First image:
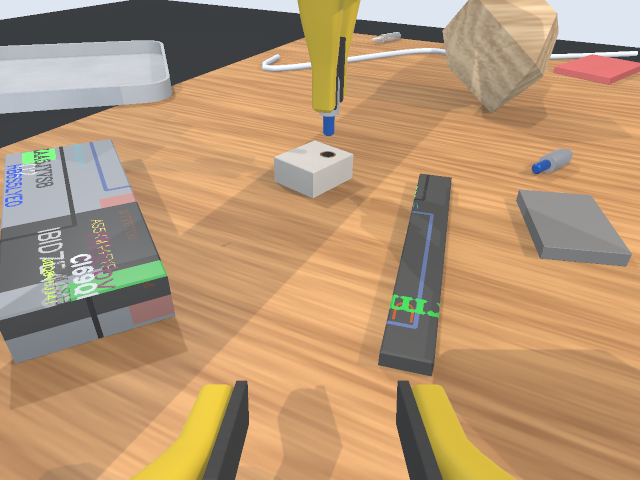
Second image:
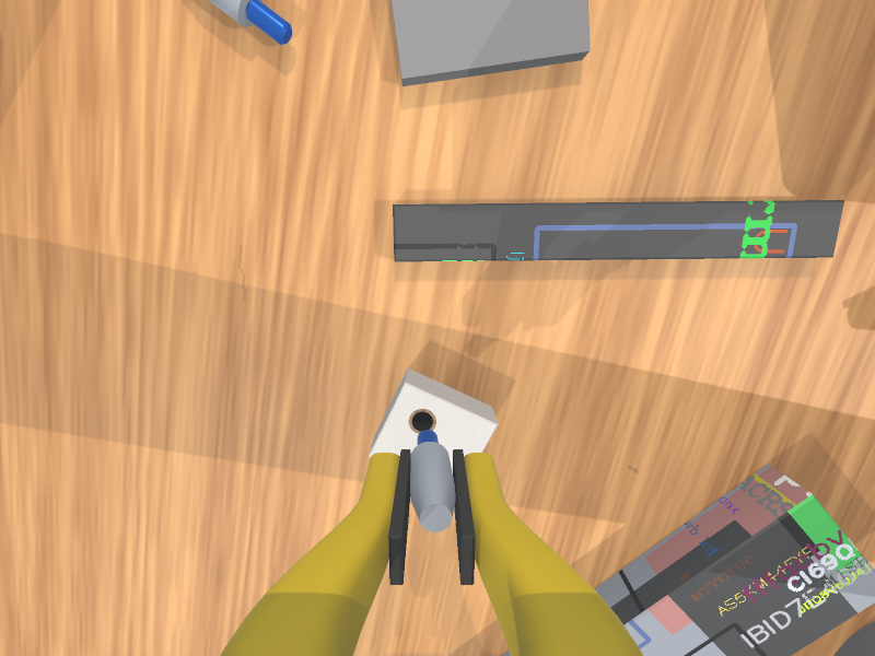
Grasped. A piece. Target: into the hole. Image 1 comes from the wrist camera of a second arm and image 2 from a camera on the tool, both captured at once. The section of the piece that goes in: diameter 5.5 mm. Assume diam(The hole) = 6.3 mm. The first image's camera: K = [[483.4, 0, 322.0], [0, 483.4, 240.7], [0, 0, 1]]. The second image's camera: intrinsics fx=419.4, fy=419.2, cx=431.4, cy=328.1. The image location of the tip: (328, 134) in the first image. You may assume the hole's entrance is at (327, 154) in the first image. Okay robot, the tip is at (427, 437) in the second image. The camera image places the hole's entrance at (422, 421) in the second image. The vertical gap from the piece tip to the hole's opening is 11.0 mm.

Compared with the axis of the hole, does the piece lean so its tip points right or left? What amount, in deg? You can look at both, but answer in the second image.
left, 4°
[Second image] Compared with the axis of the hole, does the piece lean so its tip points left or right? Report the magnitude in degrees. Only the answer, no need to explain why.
left, 4°
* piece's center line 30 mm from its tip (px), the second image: (435, 510)
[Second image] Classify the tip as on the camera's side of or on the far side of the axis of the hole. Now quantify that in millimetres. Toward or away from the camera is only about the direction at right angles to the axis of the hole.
camera's side, 0.6 mm
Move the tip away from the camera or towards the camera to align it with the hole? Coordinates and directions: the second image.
away
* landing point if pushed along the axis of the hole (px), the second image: (427, 419)
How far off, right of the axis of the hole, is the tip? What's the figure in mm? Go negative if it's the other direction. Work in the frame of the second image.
1.5
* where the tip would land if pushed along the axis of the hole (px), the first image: (328, 155)
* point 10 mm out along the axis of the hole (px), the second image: (421, 437)
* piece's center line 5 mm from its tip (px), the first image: (328, 124)
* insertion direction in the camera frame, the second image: [0.00, -0.22, 0.98]
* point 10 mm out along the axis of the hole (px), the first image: (328, 135)
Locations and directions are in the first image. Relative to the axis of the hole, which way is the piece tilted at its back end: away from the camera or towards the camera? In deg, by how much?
towards, 3°
